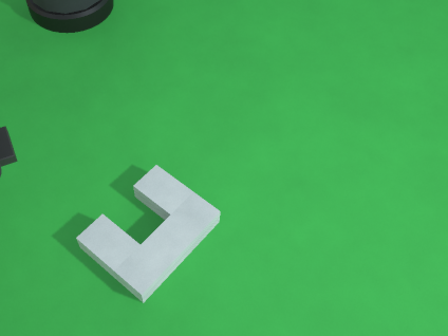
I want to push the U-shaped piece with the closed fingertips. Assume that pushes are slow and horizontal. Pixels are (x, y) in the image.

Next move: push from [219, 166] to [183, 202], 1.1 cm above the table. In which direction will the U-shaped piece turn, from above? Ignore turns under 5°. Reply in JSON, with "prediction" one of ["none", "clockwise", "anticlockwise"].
{"prediction": "none"}
